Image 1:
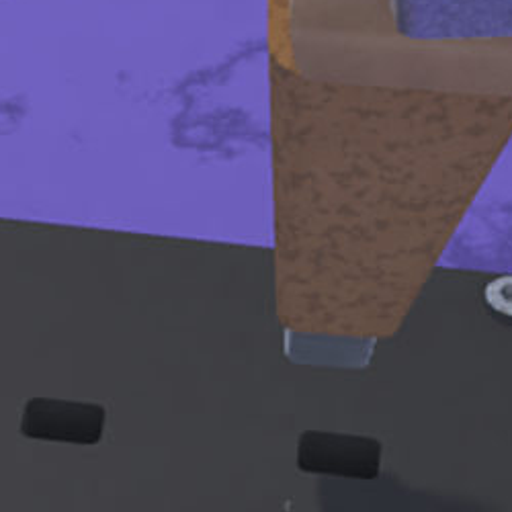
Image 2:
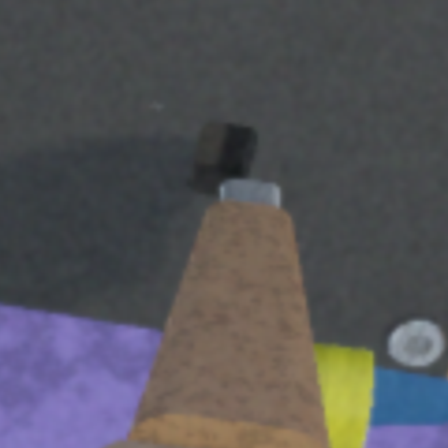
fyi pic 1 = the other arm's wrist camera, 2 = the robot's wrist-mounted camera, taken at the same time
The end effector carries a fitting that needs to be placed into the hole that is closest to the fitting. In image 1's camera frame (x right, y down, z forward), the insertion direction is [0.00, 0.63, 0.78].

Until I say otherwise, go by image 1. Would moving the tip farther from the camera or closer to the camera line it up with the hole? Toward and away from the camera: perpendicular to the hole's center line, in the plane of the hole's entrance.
Closer

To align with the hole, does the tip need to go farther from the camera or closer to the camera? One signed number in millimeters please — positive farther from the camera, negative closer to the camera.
-1.4

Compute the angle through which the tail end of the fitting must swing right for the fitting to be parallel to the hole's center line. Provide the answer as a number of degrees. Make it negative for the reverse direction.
-4

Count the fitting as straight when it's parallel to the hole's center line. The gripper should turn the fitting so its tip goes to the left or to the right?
So the tip goes to the right.

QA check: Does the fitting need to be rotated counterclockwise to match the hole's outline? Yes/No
No

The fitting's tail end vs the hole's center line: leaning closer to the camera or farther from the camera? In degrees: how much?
Closer, 4°

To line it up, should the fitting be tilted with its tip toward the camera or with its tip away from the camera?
Tilt it 4° with its tip toward the camera.
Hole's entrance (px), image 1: (339, 454)
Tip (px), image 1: (326, 345)
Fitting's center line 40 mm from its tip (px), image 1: (394, 72)
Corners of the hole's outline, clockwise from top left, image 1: (300, 428), (382, 438), (378, 480), (295, 470)
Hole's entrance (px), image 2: (223, 160)
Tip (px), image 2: (247, 215)
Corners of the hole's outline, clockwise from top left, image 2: (203, 118), (261, 129), (241, 201), (186, 191)
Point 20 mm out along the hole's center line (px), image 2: (226, 259)
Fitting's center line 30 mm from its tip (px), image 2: (229, 405)
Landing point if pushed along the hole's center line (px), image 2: (242, 138)
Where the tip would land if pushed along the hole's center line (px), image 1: (313, 441)

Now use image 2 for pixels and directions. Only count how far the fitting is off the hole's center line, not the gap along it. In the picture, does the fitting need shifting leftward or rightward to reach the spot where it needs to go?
It needs shifting leftward.

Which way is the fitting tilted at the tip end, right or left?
Right

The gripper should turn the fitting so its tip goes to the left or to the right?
So the tip goes to the left.
